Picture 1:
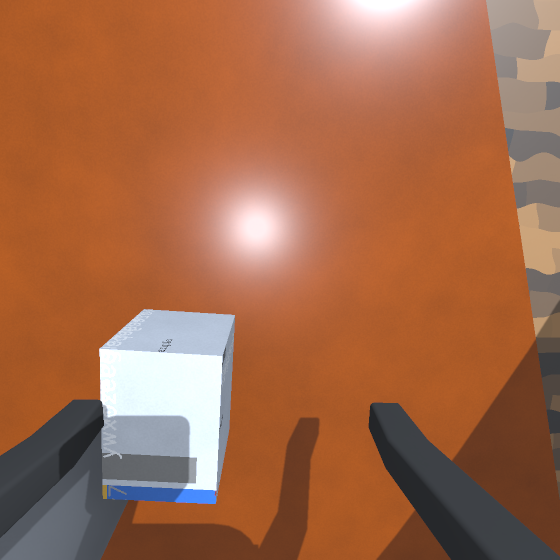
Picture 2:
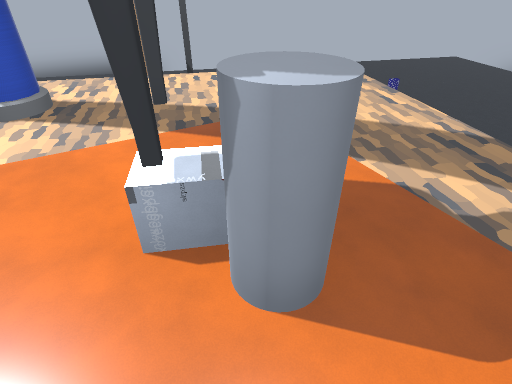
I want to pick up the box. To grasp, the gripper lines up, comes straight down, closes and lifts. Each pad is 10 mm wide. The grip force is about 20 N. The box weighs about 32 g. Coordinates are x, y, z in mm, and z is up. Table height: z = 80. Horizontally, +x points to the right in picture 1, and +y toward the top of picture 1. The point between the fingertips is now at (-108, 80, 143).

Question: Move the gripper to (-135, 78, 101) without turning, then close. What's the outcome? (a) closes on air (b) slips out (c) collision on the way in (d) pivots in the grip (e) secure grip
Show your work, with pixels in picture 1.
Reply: Open fingertips: (78, 365) and (282, 368)
Their height above the table: 21 mm
Way in: clear.
The fingers overlap it by 28 mm from their tips.
Width at the pads: 42 mm
Once gripped, the pads press on it head-on.
Weight: about 32 g
Center of mass: (176, 396), 12 mm horizontally from the middle of where it's gripped
The pads can hold that.
Answer: e
